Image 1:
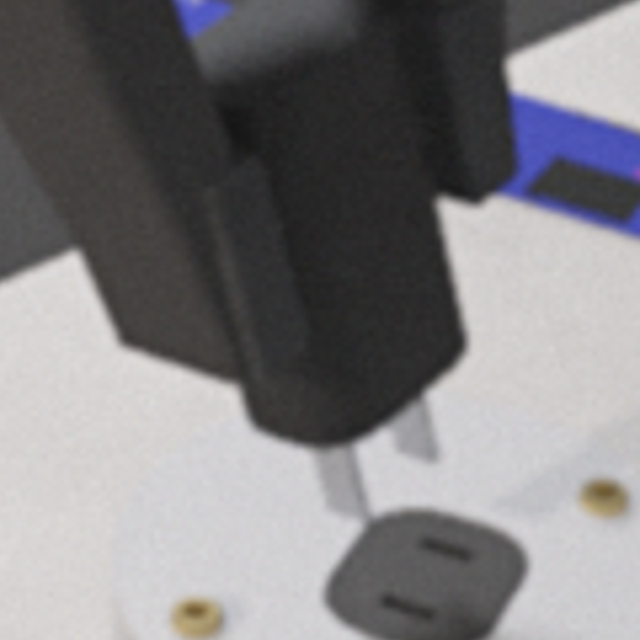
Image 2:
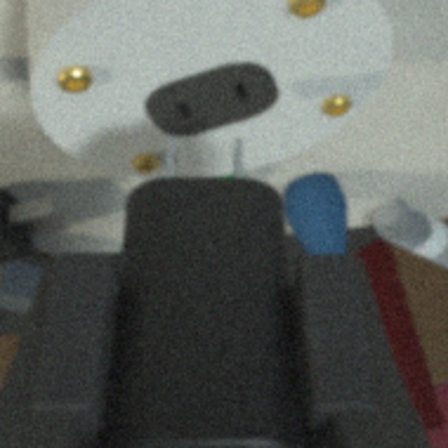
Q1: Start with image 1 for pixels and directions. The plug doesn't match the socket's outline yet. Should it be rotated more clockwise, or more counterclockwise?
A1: It should be rotated more counterclockwise.

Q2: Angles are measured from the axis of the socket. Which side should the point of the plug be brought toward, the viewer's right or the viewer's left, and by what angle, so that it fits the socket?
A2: The viewer's left, 15°

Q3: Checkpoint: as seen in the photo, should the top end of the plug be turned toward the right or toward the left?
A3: right

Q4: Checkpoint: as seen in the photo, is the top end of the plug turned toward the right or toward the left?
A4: left

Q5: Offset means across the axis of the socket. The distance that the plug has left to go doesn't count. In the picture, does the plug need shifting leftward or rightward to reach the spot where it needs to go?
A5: It needs shifting rightward.

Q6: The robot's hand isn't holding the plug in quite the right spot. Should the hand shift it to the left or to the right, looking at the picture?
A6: It should shift it to the right.
